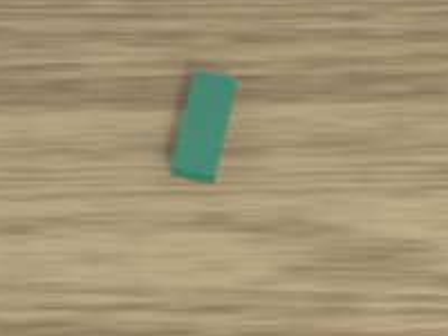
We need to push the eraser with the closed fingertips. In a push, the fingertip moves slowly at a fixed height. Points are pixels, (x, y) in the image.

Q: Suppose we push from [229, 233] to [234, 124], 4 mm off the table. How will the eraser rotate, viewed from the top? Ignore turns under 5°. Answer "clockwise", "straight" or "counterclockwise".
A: straight
